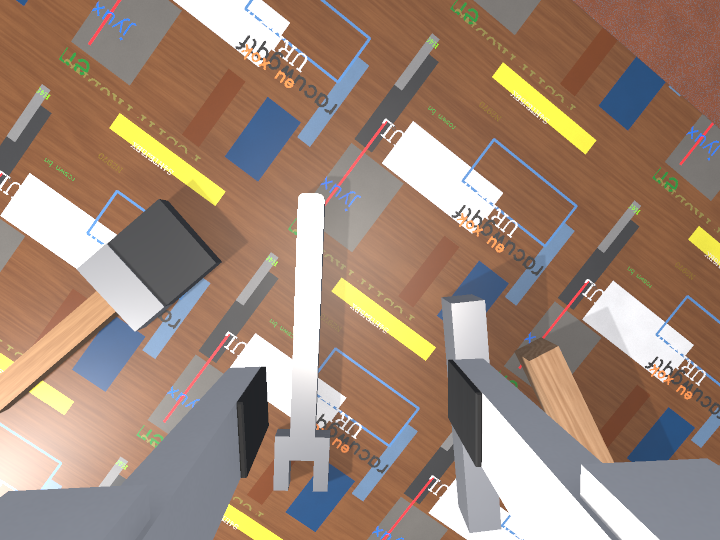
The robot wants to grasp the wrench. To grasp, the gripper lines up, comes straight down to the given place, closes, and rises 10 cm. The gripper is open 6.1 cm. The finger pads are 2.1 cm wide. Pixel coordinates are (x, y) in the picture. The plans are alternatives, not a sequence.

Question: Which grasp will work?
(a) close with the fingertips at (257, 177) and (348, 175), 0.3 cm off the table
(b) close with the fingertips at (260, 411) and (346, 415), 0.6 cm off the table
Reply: (b)

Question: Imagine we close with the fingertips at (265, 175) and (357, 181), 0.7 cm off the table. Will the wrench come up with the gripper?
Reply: No.

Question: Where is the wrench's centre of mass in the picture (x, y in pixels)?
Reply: (306, 358)
